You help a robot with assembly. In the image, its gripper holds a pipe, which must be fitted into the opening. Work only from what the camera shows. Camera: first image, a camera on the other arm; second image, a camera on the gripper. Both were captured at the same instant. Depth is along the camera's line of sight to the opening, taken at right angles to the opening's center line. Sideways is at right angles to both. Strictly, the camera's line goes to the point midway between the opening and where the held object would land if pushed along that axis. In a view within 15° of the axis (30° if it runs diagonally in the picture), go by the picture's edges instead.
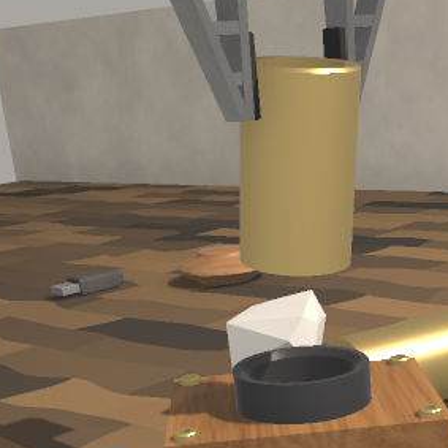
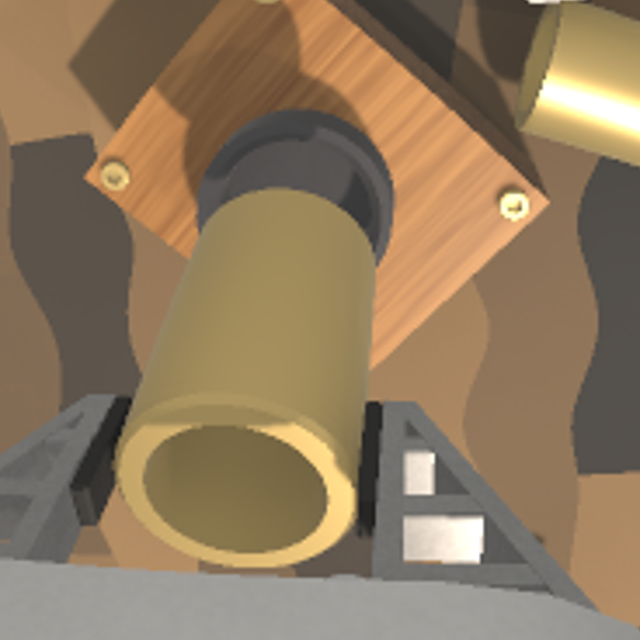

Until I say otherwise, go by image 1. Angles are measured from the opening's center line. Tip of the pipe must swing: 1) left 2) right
2

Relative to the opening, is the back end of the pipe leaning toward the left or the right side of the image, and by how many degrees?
Toward the right side, 6 degrees

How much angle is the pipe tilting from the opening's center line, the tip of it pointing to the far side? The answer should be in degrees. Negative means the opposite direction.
5

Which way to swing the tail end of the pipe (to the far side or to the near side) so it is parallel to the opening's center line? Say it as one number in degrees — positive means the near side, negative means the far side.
-5

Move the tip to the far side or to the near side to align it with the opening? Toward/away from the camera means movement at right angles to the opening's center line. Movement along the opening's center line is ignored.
Near side

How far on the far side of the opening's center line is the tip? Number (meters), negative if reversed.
0.0029
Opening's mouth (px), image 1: (300, 364)
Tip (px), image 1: (295, 260)
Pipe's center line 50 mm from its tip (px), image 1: (300, 64)
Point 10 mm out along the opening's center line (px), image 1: (298, 329)
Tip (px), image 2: (283, 271)
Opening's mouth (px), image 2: (292, 218)
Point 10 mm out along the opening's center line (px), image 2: (285, 236)
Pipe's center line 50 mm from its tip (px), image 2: (235, 491)
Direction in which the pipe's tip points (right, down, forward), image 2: [-0.01, -0.64, 0.77]
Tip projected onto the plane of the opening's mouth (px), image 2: (305, 211)
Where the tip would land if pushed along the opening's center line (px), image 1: (303, 361)
